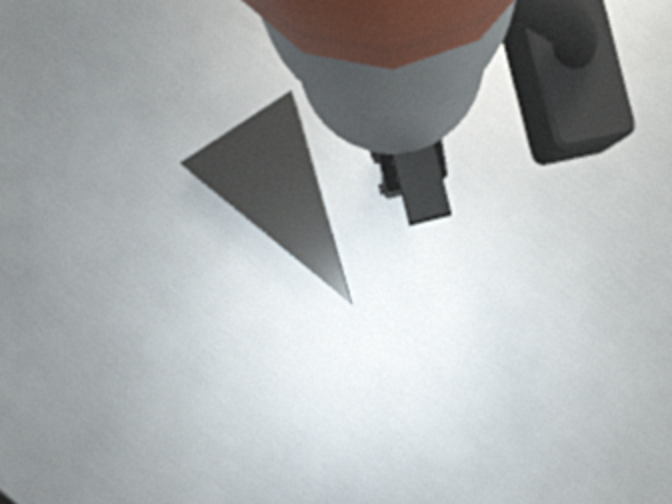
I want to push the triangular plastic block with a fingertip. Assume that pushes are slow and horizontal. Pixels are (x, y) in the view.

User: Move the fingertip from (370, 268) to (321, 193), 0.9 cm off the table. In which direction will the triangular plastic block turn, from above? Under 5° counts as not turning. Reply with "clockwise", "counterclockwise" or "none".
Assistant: none
